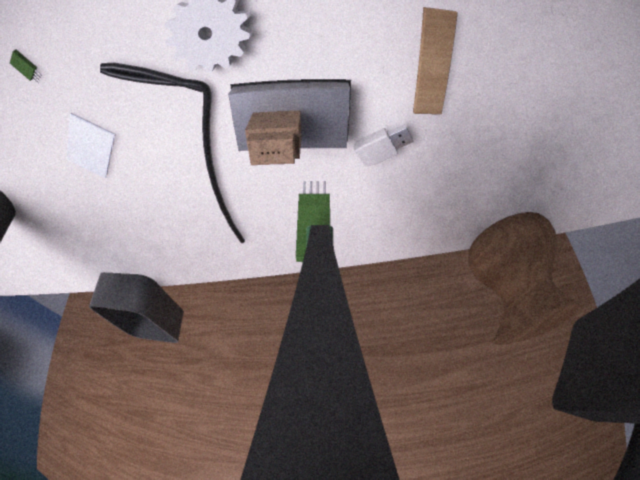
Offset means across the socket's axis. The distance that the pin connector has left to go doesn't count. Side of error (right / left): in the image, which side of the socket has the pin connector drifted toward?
Right

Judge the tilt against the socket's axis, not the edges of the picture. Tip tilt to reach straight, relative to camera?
11° away from the camera.

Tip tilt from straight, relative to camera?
11° toward the camera.

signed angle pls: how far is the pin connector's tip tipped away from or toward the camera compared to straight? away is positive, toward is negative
-11°

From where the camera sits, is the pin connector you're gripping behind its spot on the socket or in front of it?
In front
